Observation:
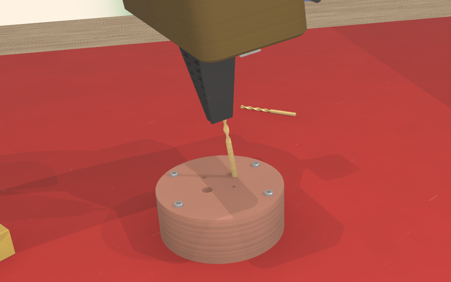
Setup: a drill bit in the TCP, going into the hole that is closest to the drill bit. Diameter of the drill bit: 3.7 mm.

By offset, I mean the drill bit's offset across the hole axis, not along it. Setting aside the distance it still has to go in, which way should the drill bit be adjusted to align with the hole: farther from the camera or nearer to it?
Farther
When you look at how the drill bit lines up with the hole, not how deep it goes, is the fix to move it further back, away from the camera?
Yes
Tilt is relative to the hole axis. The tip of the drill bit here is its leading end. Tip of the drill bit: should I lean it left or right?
Left.
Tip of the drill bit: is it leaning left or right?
Right.
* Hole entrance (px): (229, 174)
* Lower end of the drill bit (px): (235, 176)
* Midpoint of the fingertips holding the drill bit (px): (219, 118)
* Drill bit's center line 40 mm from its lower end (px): (225, 125)
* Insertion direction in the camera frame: [0.05, 0.90, 0.42]
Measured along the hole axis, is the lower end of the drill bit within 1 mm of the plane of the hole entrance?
Yes
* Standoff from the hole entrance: 0.3 mm
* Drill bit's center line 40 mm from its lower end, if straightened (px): (232, 123)
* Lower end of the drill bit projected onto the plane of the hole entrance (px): (235, 176)
